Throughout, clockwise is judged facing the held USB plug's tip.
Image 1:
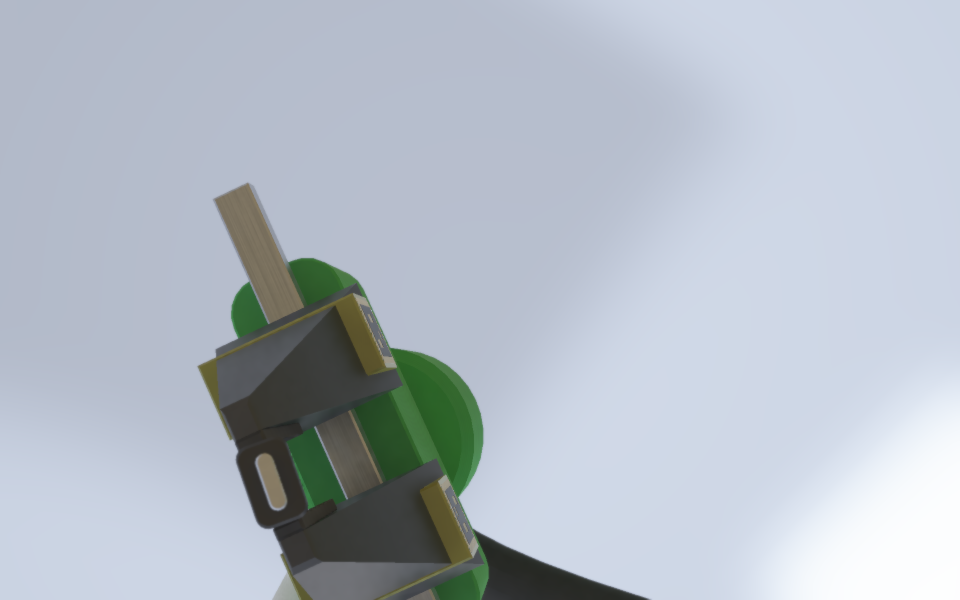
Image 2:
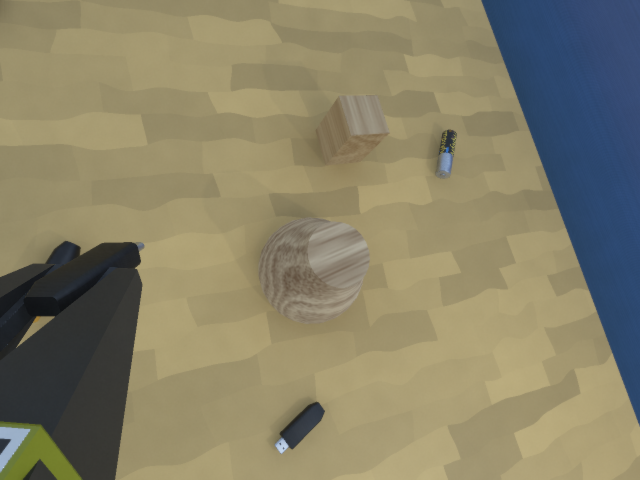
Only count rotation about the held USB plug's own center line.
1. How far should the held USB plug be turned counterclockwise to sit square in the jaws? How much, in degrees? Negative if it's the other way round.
5
